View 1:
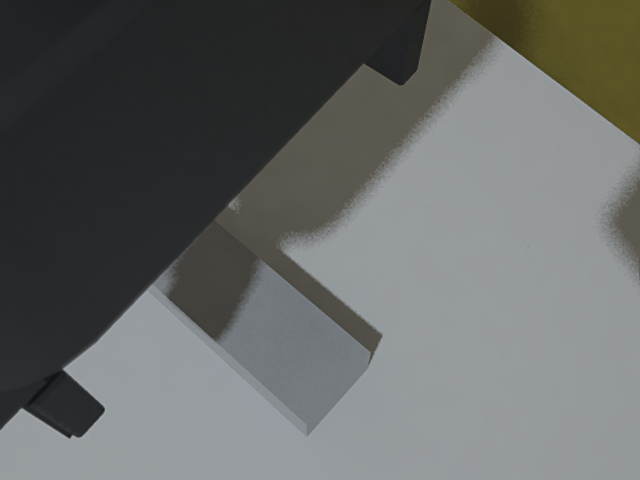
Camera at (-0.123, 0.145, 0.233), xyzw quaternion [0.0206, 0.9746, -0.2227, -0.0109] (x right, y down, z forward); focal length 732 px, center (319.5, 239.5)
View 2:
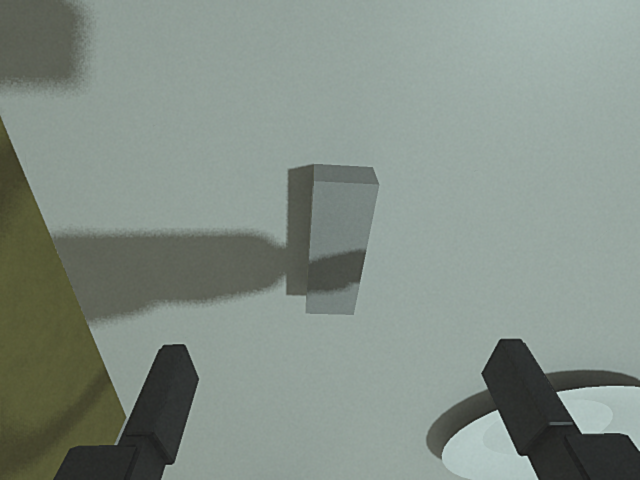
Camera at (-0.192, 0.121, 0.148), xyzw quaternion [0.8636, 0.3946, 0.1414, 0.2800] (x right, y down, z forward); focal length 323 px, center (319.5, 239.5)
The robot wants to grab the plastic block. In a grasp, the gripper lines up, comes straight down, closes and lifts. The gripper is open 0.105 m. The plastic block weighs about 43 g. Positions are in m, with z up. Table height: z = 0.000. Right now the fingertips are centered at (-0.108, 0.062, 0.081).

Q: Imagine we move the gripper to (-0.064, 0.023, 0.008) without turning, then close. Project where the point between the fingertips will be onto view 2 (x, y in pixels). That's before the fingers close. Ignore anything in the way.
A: (328, 312)

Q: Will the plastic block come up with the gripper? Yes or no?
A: No

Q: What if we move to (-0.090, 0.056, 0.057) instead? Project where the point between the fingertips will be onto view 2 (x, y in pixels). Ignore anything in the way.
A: (352, 333)

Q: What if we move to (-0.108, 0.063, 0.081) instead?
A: (345, 358)

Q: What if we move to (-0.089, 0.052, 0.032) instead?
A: (343, 298)

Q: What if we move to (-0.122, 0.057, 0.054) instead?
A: (307, 290)

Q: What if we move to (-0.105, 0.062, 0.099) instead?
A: (352, 413)

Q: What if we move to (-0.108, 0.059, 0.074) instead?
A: (334, 344)

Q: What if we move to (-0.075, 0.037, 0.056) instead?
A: (340, 361)

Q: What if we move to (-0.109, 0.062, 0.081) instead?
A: (340, 358)
